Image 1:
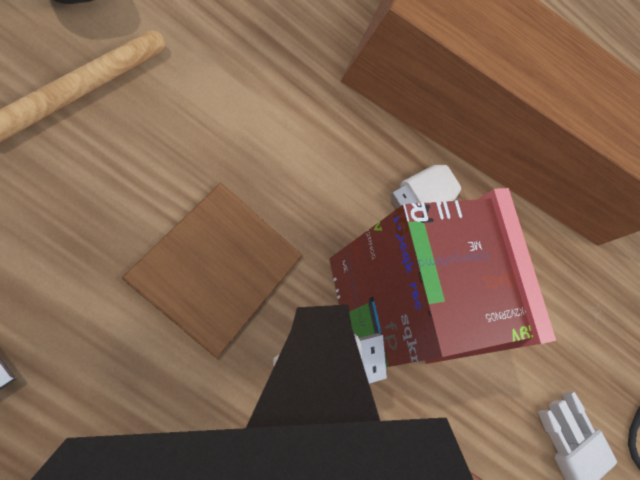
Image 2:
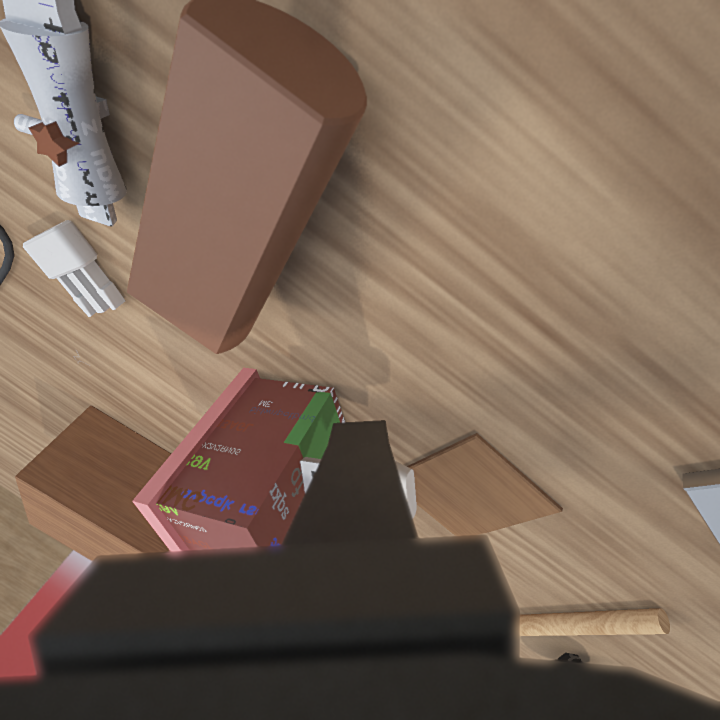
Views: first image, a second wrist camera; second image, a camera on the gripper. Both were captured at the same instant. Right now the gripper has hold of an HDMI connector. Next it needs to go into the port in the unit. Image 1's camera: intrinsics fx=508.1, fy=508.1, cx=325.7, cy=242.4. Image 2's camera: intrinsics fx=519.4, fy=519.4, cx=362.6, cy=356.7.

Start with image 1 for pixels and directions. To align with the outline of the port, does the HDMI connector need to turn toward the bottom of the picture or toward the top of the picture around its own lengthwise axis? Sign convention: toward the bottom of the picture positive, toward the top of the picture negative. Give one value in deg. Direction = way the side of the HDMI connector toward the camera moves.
-22
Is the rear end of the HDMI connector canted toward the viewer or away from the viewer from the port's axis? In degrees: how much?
0°
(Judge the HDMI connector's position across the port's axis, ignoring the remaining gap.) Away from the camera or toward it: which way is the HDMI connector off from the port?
toward
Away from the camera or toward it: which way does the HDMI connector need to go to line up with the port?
away
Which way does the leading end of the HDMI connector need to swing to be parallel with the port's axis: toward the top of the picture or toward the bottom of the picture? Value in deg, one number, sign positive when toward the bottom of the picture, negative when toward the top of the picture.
+3
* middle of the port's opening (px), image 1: (374, 317)
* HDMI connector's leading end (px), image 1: (381, 354)
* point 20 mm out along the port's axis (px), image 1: (321, 326)
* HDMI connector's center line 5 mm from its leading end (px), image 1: (367, 358)
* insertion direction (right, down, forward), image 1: [0.91, -0.08, 0.42]
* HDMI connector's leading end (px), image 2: (306, 477)
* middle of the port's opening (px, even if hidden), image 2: (314, 474)
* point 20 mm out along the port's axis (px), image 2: (367, 485)
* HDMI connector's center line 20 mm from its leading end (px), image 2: (364, 487)
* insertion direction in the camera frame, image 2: [-0.91, -0.09, 0.42]
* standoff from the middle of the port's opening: 6.2 mm
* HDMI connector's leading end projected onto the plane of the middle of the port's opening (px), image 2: (289, 474)
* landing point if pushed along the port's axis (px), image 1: (397, 351)
